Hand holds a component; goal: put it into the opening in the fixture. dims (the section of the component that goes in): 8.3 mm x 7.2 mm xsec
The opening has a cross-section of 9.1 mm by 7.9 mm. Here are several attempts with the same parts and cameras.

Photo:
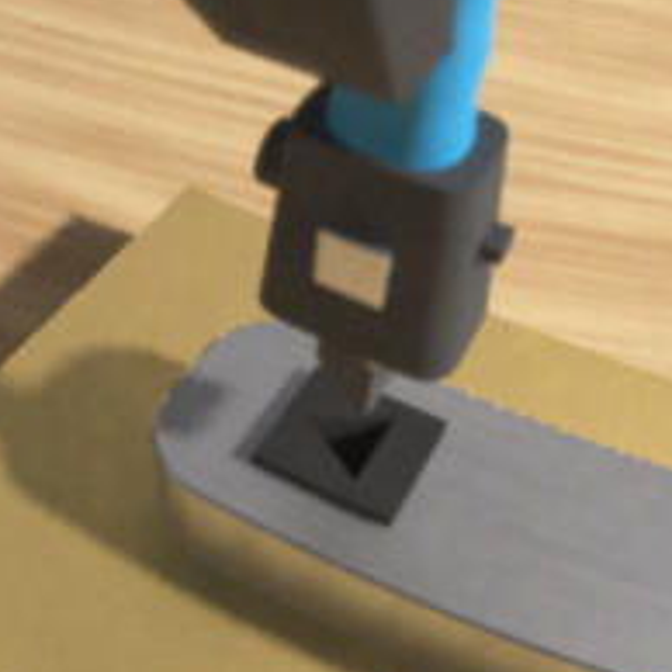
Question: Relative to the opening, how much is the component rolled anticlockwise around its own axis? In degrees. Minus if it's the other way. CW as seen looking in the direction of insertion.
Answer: 0

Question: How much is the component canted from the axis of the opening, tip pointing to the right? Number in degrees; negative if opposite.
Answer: 0

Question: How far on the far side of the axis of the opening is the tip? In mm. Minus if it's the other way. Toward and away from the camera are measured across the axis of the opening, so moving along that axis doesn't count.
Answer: 0.0

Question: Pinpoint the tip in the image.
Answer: (361, 379)

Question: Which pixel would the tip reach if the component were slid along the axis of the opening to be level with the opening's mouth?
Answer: (351, 438)

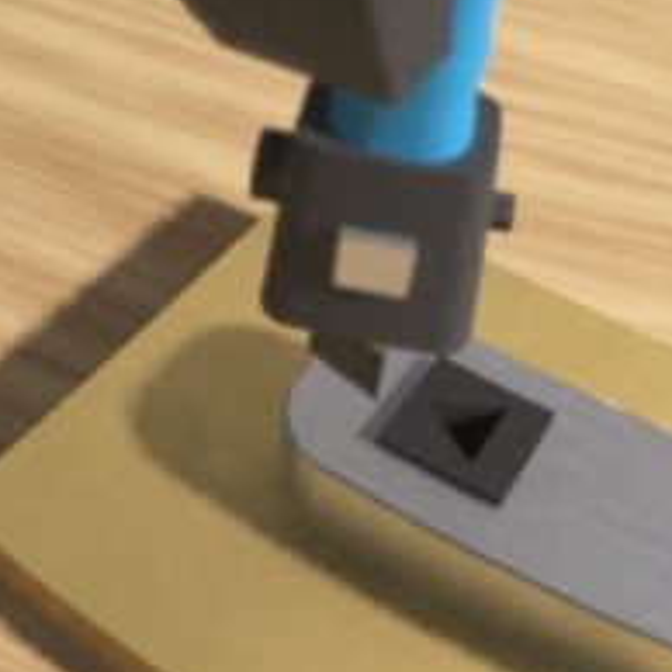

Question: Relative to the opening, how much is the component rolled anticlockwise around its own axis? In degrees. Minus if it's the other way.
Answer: +23

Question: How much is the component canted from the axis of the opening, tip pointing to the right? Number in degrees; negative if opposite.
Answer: 0

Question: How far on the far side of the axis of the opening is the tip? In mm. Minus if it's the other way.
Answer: -6.3

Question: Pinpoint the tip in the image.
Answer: (357, 362)

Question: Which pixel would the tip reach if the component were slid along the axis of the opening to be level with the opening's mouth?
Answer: (343, 444)

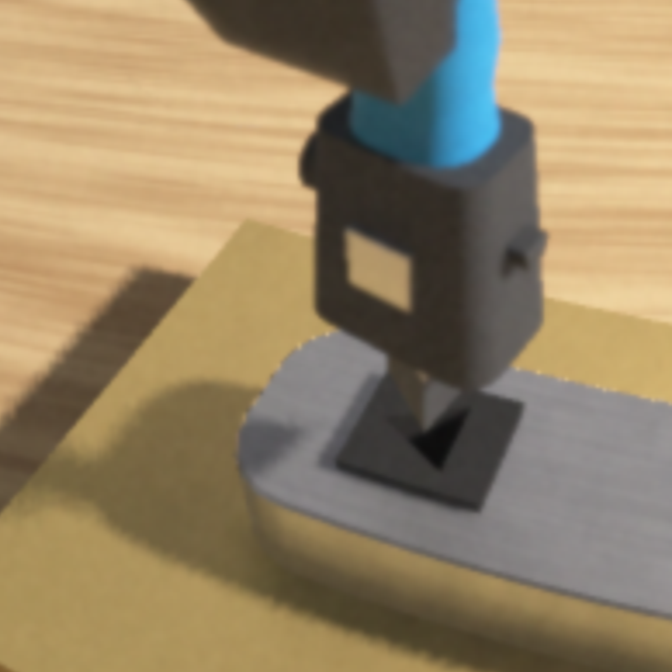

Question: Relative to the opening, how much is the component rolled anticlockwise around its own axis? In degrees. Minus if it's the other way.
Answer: -13

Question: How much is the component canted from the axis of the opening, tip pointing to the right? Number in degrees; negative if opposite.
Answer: 0

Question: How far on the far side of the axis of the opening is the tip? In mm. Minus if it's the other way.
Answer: -2.9

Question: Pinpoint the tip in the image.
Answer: (429, 392)

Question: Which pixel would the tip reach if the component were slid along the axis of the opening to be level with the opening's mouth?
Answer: (430, 454)

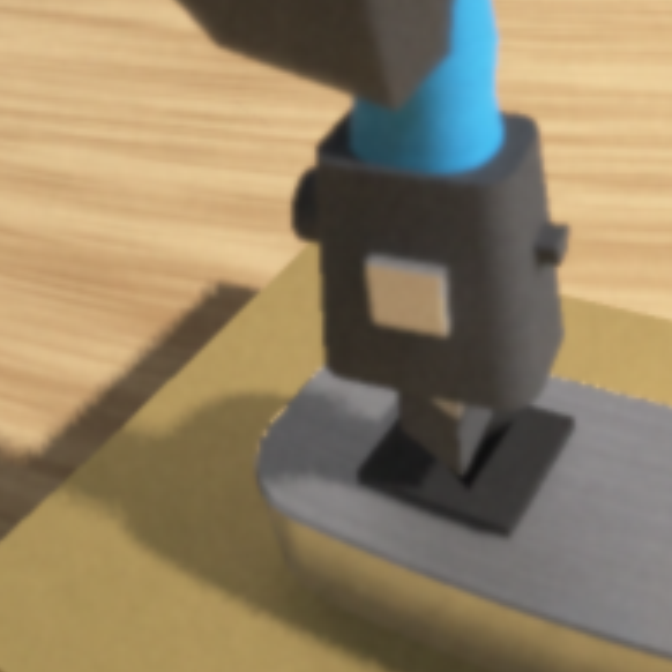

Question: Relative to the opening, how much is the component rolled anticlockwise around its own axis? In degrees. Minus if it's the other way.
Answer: +9

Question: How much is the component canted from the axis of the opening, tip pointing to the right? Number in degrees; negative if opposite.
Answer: -2

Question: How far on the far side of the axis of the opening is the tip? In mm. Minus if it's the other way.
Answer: -1.3

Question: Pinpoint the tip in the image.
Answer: (452, 440)

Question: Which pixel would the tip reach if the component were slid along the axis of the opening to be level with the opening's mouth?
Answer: (454, 458)

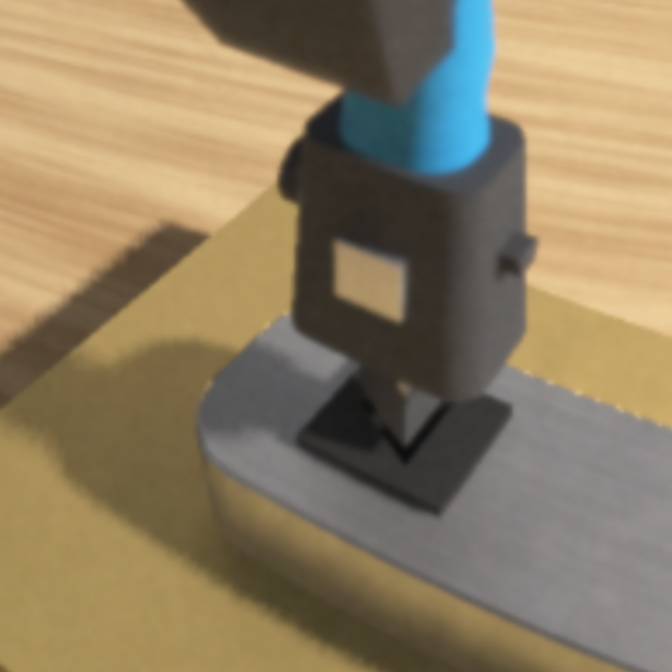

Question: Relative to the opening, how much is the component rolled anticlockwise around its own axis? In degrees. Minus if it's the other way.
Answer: +1

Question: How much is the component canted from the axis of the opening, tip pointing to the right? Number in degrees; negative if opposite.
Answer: 0

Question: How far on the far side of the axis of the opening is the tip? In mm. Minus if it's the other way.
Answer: +0.1

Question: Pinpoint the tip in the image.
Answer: (405, 408)

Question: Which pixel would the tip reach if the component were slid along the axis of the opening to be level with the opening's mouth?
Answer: (404, 421)

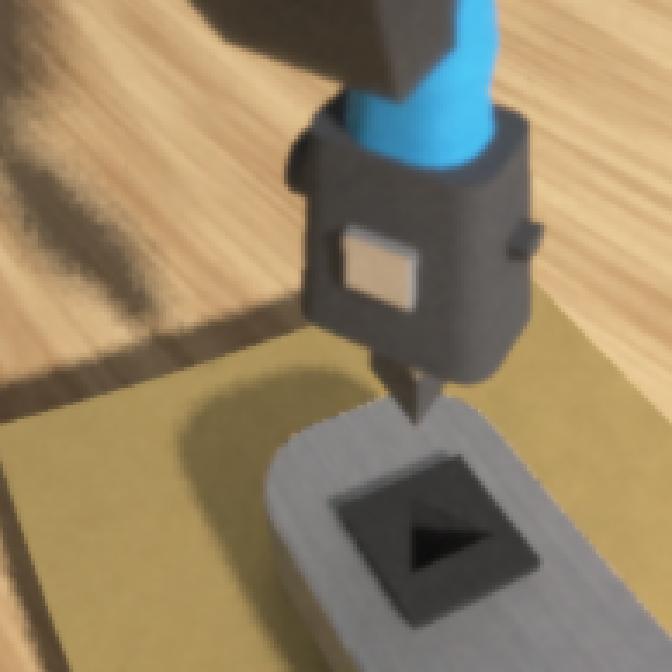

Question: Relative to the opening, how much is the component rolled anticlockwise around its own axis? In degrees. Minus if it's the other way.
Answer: +32

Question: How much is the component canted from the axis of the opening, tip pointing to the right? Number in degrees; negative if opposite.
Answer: 0

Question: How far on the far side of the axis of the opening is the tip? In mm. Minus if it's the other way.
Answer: +8.3

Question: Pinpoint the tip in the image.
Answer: (414, 389)

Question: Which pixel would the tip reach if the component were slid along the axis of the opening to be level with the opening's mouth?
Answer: (412, 464)

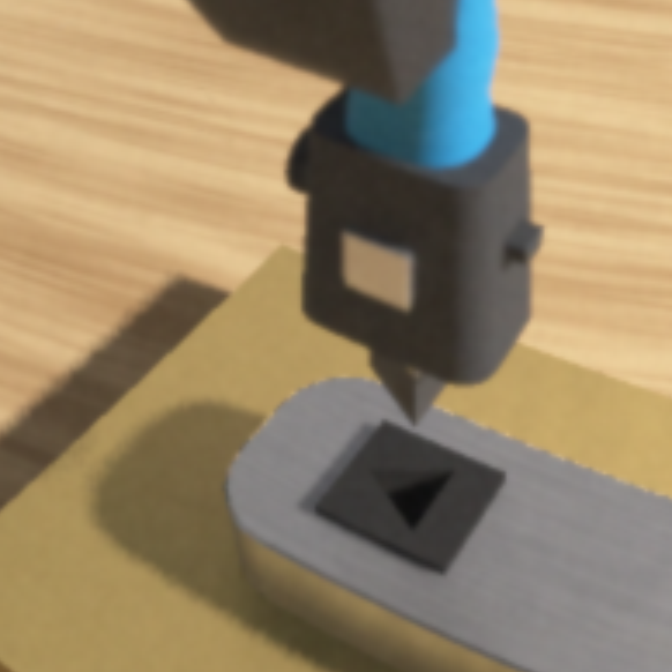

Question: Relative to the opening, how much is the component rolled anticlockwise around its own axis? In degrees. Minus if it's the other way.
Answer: 0

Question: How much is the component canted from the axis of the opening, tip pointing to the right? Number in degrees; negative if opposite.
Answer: 0

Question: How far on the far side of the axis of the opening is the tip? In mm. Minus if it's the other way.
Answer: 0.0

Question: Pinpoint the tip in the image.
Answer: (414, 389)

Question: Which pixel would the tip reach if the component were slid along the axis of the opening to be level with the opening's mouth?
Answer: (412, 490)

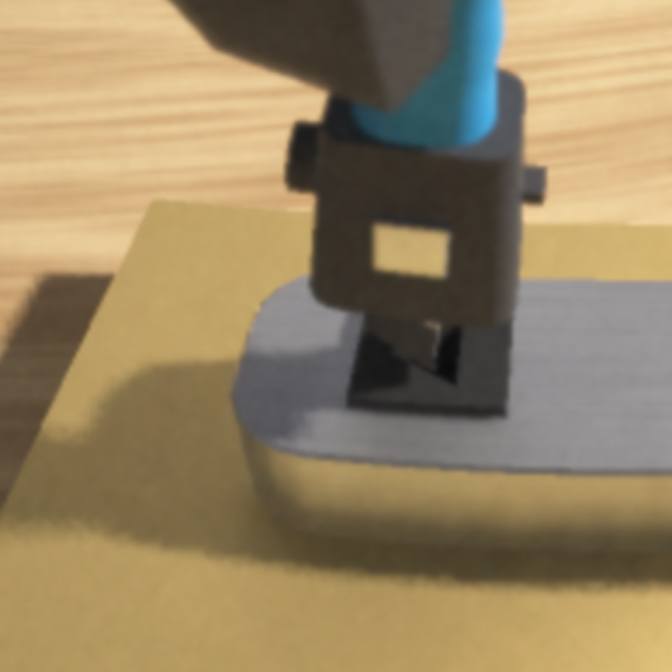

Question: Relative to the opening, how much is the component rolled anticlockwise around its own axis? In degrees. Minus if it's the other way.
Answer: -1

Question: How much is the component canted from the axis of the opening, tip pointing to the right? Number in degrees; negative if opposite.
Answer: -3

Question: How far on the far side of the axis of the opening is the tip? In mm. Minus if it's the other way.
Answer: +0.2

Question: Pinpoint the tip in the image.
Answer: (413, 334)

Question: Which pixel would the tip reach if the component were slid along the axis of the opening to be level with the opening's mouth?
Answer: (414, 349)
